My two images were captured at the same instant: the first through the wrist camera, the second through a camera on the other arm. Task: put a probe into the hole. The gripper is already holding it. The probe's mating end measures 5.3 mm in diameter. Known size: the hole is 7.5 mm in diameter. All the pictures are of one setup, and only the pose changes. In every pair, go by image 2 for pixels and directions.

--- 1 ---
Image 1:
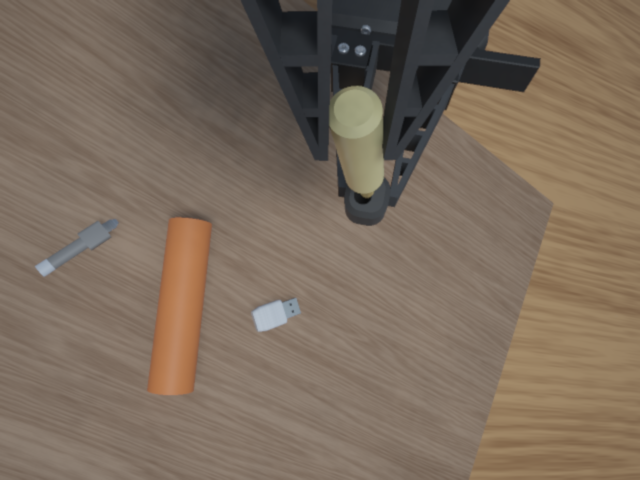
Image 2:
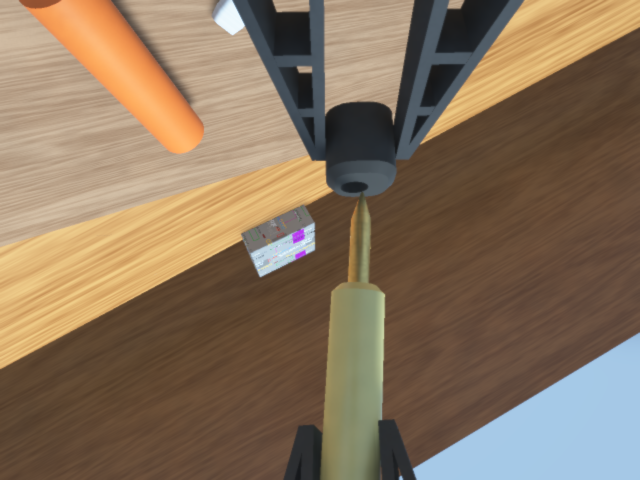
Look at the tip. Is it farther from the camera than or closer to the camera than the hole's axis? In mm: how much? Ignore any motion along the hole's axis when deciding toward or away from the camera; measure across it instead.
Farther, 0.5 mm

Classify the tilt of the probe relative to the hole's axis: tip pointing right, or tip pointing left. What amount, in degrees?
Right, 5°

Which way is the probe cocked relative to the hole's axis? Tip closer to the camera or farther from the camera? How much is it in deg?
Farther, 1°

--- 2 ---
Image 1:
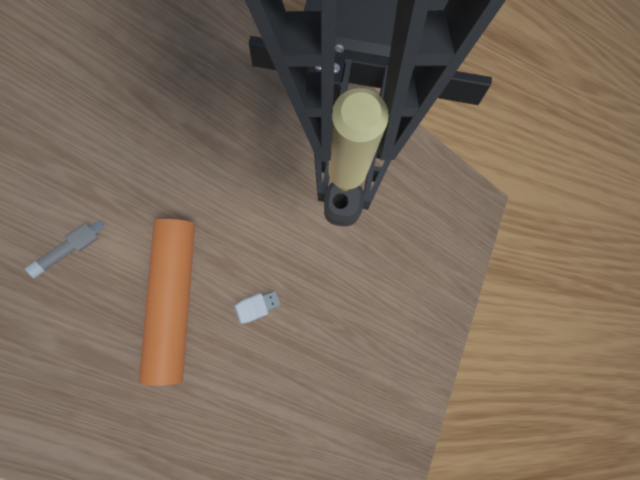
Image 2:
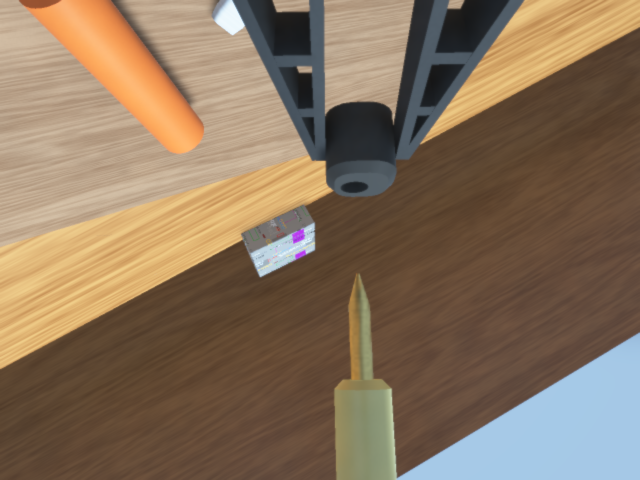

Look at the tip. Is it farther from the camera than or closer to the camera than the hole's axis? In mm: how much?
0.0 mm

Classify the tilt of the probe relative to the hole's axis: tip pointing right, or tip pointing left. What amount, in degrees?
0°

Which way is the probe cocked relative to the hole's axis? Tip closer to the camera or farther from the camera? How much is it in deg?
0°

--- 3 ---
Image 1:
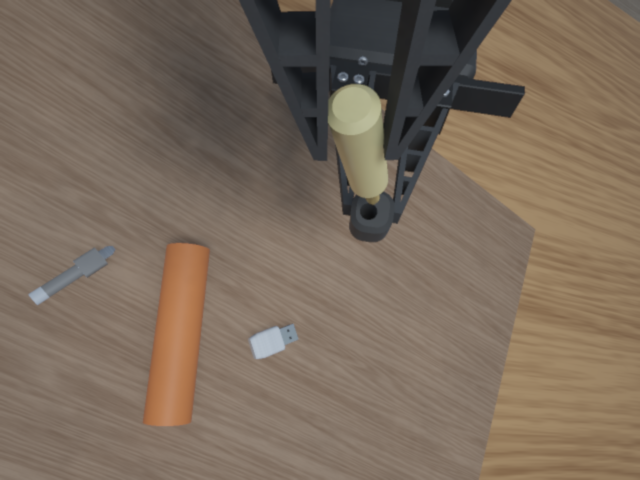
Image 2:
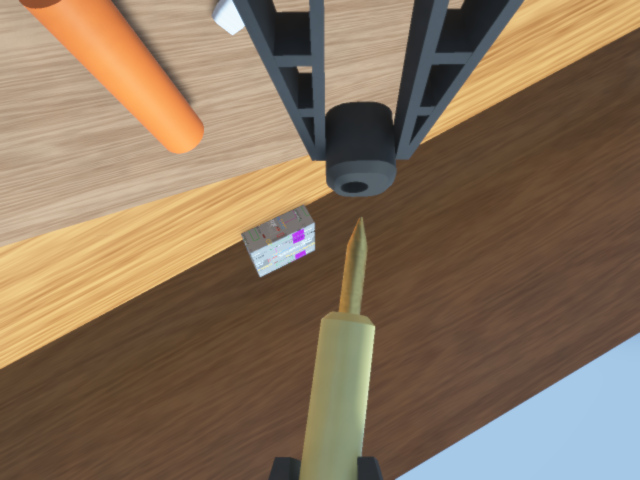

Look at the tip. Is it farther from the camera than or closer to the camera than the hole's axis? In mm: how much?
Closer, 0.7 mm

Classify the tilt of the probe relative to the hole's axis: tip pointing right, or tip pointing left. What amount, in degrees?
Right, 9°

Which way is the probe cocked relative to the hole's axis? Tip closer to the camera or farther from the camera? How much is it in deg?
Closer, 1°

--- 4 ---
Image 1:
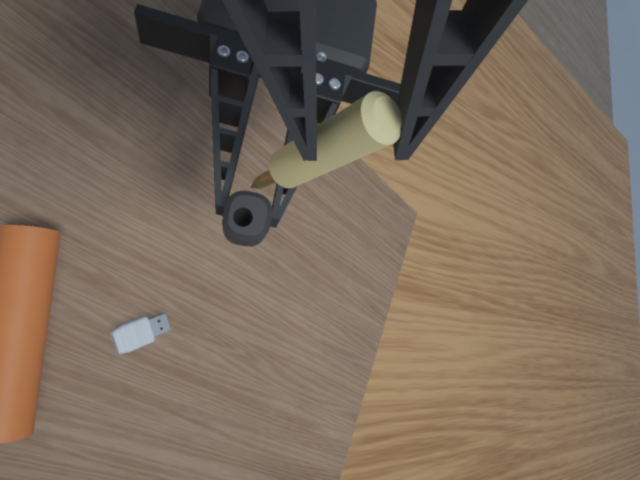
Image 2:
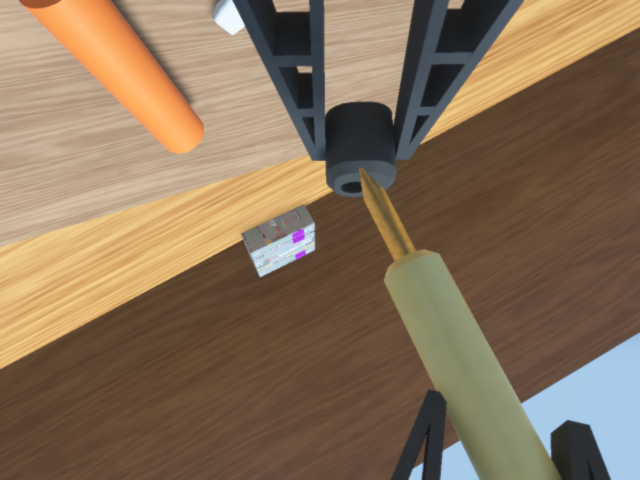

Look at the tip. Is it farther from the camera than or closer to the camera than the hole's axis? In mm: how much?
Closer, 12.0 mm

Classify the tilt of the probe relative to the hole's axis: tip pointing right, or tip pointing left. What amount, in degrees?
Left, 22°

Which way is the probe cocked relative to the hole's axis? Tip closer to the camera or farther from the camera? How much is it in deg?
Farther, 4°

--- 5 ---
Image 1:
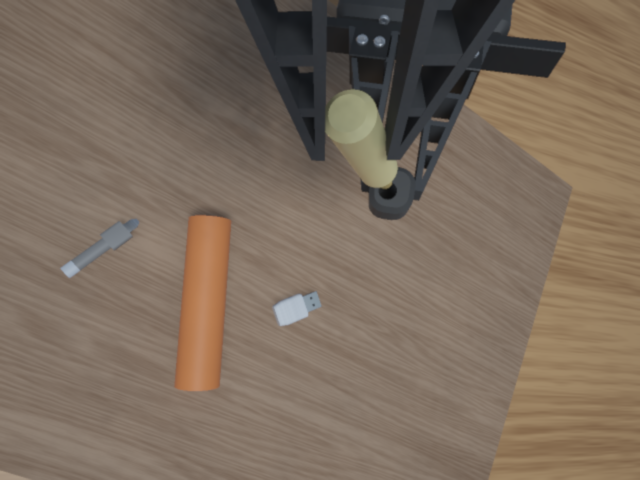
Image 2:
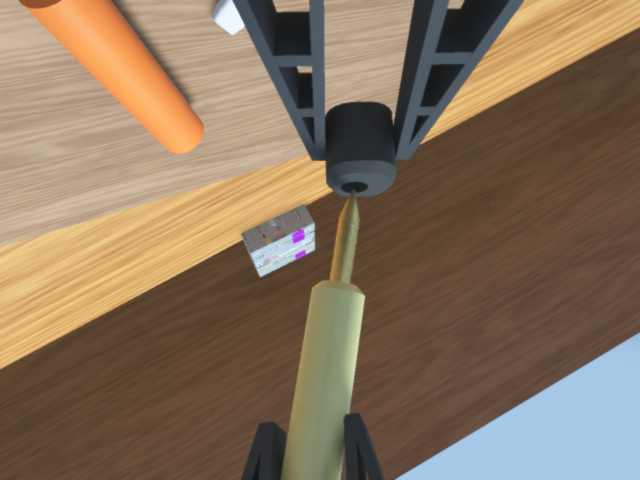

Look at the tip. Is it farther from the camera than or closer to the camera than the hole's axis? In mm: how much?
Closer, 1.4 mm

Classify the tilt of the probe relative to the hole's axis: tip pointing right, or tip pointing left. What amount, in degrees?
Right, 10°

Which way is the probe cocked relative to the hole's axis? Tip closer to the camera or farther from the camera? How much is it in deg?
Closer, 1°

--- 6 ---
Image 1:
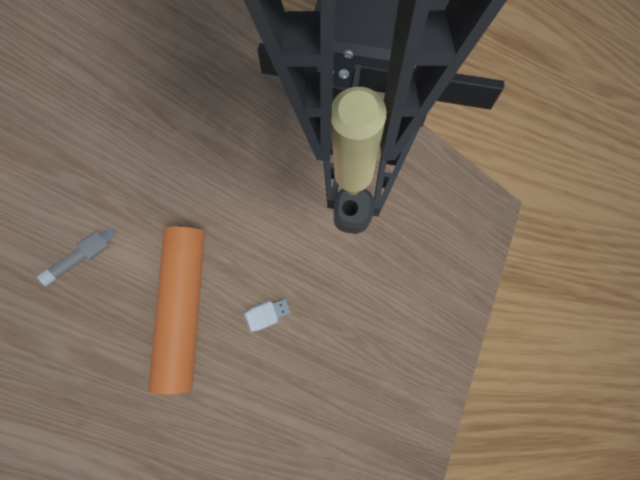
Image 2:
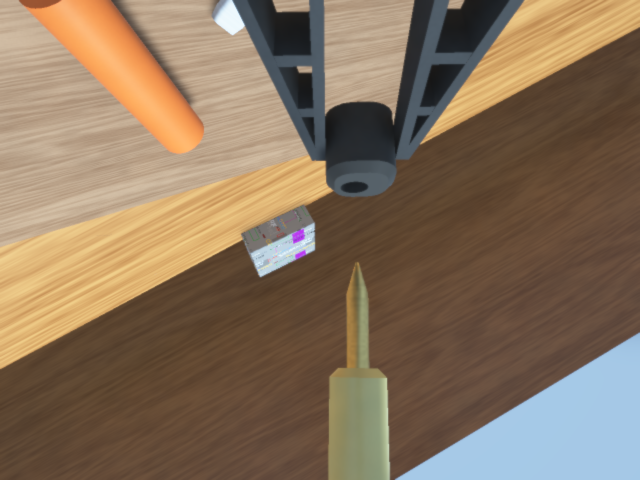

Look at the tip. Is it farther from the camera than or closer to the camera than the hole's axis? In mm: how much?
Closer, 1.5 mm

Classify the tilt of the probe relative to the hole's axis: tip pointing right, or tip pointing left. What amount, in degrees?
Right, 2°

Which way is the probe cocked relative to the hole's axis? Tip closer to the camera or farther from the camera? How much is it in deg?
Farther, 1°
